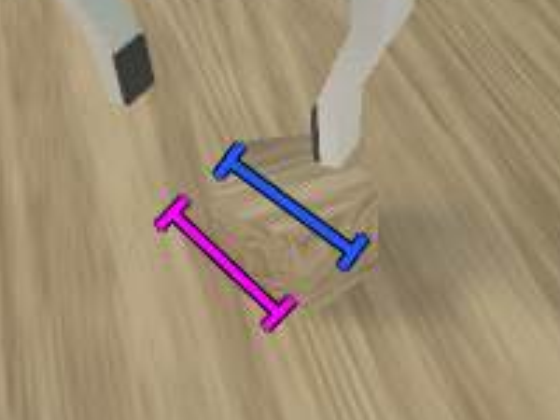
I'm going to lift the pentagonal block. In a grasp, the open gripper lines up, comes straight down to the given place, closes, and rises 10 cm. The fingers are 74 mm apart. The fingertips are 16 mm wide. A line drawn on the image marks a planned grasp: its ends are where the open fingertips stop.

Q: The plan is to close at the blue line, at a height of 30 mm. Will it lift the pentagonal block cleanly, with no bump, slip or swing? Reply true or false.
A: true
